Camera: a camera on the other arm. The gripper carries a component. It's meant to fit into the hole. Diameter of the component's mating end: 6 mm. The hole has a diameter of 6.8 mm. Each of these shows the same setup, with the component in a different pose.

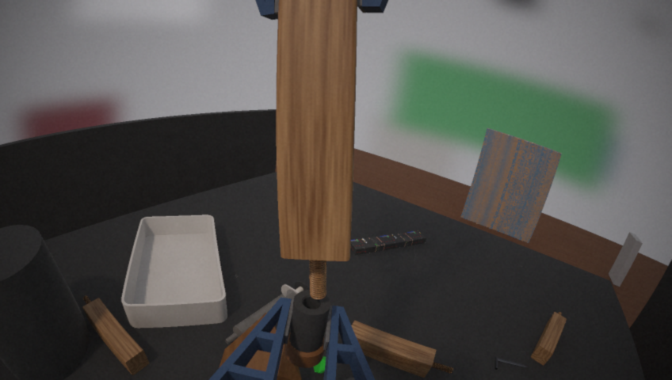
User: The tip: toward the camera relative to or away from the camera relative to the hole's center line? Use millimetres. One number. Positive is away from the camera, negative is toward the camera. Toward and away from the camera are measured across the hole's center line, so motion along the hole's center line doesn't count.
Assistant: 0.5
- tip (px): [318, 294]
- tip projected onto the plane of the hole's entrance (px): [316, 301]
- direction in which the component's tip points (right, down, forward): [-0.02, 0.94, 0.33]
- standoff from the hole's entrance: 3.8 mm

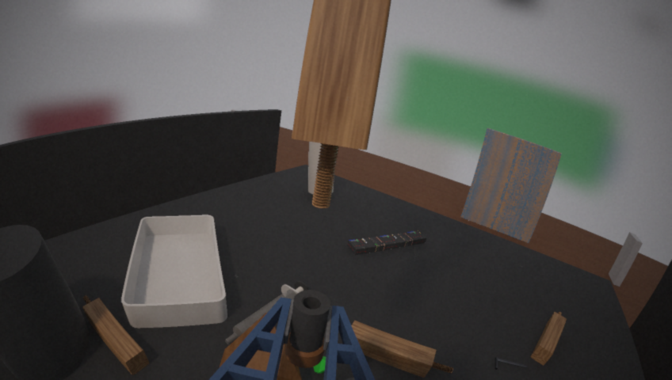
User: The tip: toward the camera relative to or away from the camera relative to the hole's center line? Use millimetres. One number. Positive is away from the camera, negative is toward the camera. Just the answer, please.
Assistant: 5.7
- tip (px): [320, 205]
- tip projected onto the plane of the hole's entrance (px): [308, 291]
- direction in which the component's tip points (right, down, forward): [-0.15, 0.93, 0.32]
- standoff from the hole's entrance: 37.5 mm

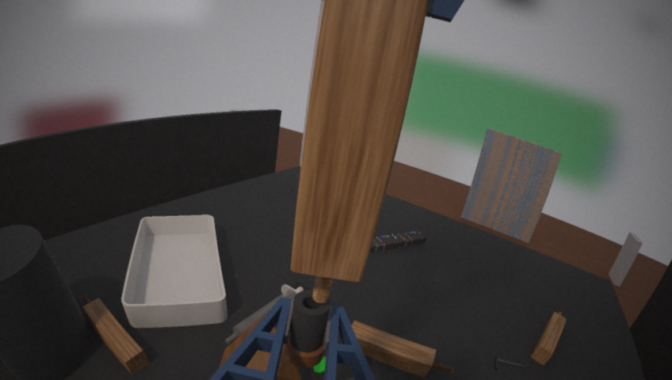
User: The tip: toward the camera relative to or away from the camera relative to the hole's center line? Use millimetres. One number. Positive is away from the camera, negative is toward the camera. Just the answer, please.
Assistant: -0.6
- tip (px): [320, 297]
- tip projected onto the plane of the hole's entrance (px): [319, 304]
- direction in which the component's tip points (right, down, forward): [-0.15, 0.86, 0.49]
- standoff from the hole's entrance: 3.7 mm

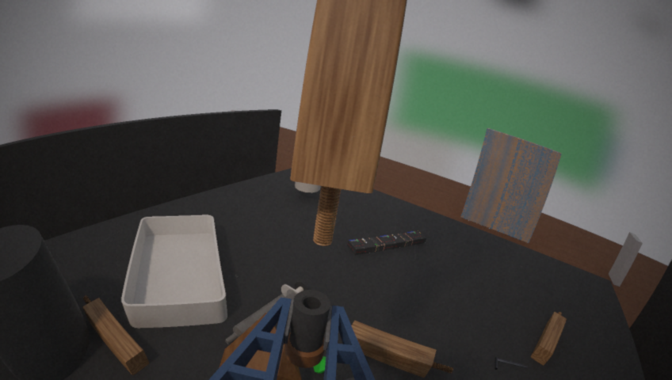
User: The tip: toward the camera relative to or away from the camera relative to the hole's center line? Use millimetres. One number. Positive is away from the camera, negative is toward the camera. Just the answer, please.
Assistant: -3.4
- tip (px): [322, 241]
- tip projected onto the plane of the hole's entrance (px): [311, 308]
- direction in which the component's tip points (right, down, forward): [-0.15, 0.92, 0.36]
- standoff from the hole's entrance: 29.5 mm

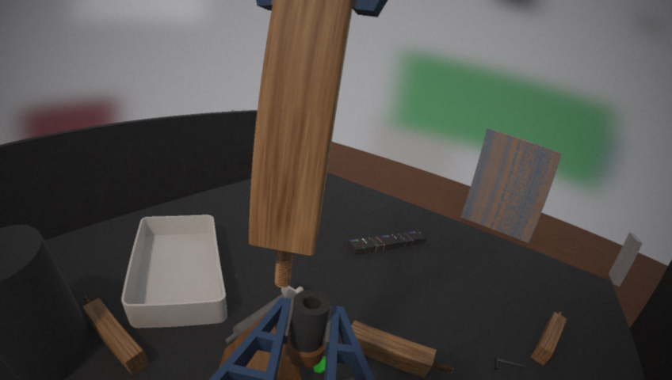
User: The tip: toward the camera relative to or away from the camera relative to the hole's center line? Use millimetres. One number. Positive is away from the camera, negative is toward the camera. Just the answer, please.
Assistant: 4.7
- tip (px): [282, 283]
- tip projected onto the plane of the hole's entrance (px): [281, 290]
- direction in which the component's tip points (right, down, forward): [-0.15, 0.92, 0.36]
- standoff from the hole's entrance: 3.6 mm

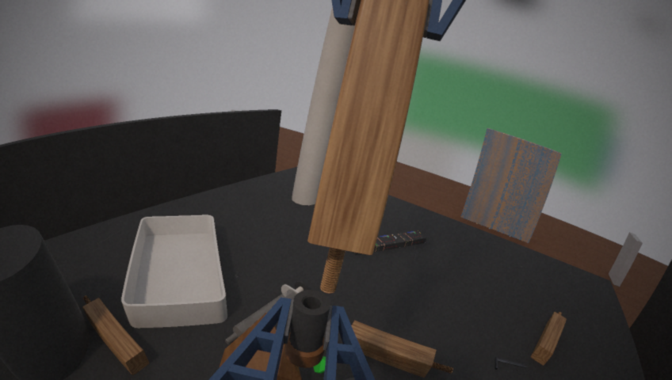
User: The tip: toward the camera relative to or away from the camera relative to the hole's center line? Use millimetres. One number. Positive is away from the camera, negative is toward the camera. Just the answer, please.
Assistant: 3.4
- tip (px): [327, 289]
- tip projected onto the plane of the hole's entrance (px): [326, 298]
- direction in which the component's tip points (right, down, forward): [-0.21, 0.95, 0.23]
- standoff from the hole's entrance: 4.8 mm

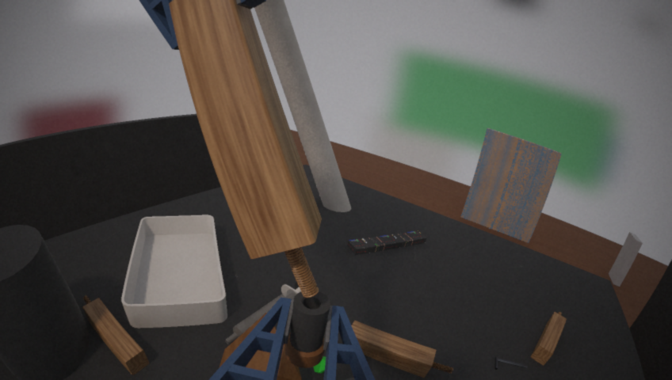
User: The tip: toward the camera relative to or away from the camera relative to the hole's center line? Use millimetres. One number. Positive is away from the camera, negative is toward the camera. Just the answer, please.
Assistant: -3.9
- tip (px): [310, 292]
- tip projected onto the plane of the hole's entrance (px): [308, 308]
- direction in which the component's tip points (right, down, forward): [0.30, 0.93, 0.23]
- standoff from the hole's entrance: 8.0 mm

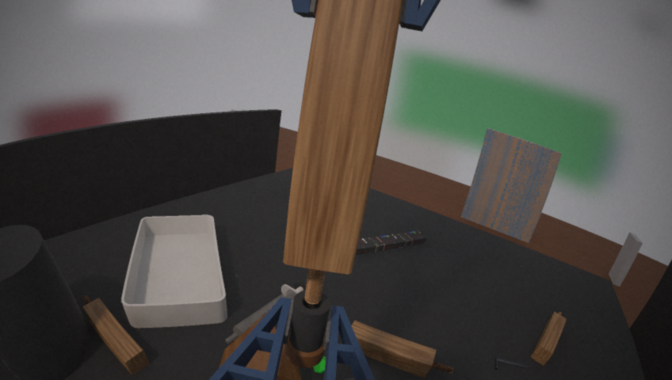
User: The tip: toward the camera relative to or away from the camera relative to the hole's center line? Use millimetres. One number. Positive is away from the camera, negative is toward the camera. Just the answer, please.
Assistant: 0.0
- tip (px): [312, 299]
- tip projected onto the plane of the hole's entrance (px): [312, 301]
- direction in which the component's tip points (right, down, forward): [-0.15, 0.92, 0.36]
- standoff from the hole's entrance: 1.5 mm
